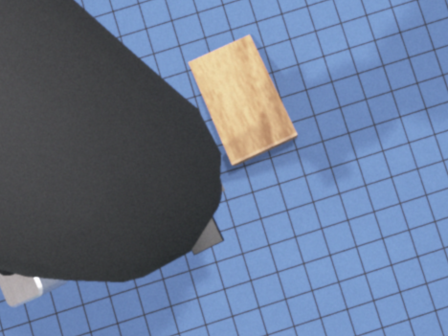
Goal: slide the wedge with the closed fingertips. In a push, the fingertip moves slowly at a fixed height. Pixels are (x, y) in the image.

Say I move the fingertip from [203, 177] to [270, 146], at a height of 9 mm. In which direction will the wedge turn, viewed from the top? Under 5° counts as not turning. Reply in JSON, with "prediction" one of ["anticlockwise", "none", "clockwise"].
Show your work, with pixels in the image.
In the image, it goes mostly right.
The center of mass is at [248, 112].
The push's line passes below the center of mass.
Pushing right, below the center of mass, turns it counterclockwise.
Answer: {"prediction": "anticlockwise"}
